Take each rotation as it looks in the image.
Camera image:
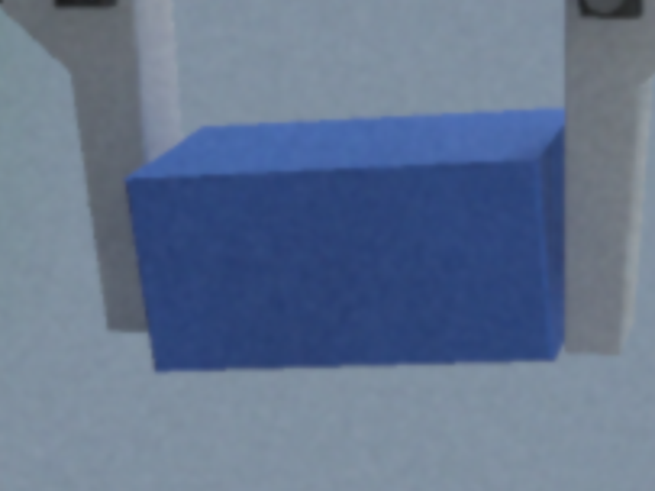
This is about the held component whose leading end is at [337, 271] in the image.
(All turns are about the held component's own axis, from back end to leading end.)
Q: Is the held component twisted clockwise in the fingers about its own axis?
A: No
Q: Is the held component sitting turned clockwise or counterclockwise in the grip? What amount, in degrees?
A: Counterclockwise, 5 degrees
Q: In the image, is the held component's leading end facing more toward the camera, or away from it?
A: Toward
